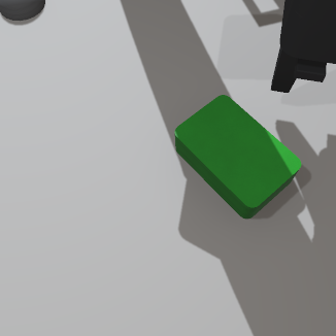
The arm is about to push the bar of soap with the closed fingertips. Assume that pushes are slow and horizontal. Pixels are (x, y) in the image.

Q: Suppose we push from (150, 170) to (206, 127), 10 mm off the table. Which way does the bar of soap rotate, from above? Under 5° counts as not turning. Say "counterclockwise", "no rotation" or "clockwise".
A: clockwise
